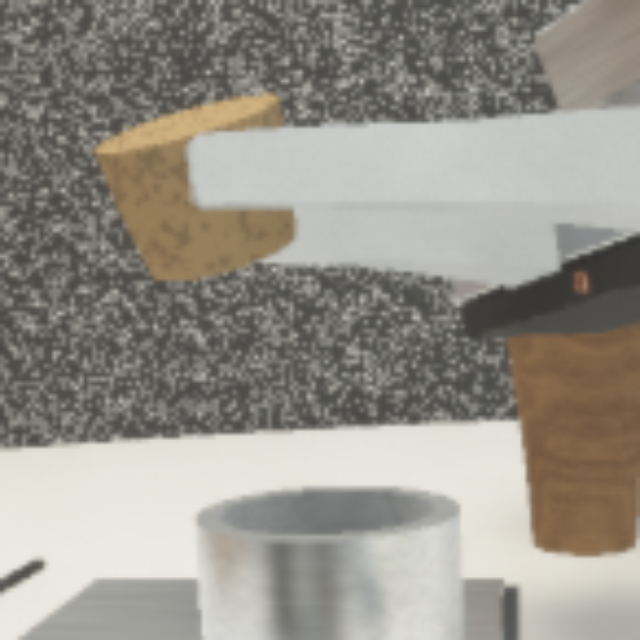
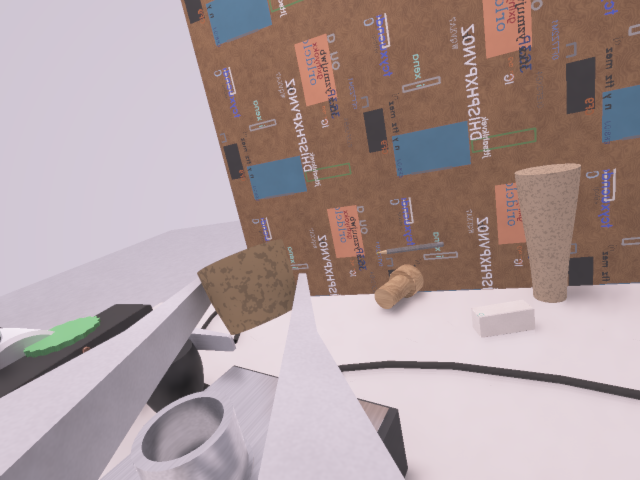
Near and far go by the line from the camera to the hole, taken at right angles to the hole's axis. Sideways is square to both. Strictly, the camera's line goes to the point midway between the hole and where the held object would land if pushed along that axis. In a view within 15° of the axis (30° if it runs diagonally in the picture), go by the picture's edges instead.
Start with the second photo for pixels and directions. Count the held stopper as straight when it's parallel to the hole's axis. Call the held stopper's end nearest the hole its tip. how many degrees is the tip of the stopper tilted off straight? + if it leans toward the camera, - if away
+21°
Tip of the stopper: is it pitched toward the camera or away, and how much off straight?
Toward, 21°
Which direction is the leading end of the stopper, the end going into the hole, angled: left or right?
right
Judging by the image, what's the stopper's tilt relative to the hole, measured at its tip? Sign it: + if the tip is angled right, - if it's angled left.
3°
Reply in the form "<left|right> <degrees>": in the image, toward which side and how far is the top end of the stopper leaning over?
left 3
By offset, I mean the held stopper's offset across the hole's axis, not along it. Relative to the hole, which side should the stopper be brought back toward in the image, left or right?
Left
